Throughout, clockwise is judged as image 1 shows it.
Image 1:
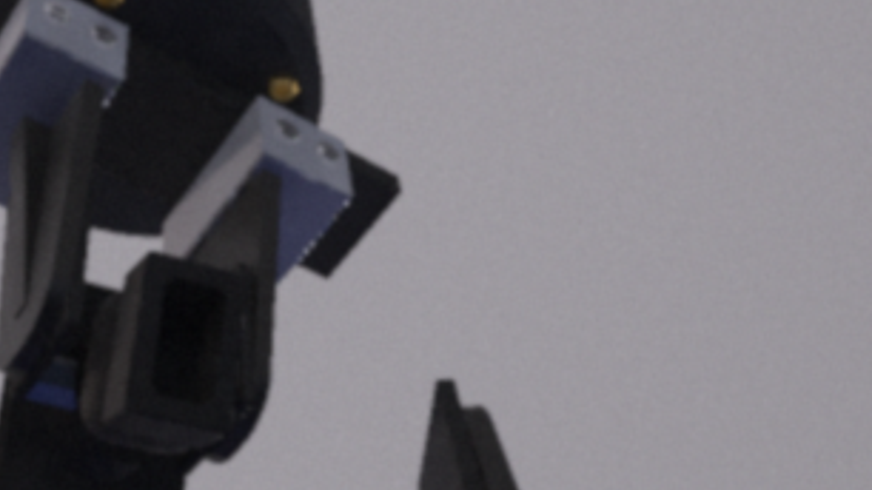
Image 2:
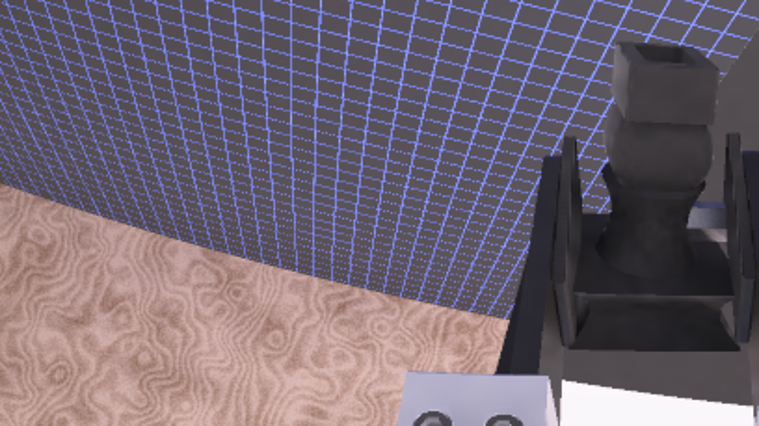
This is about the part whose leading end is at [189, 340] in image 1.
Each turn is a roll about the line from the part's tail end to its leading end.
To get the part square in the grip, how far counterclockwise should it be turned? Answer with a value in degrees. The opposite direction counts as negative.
-8
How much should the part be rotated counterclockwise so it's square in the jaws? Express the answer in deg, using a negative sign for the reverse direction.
-8
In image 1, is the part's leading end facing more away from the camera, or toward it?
toward
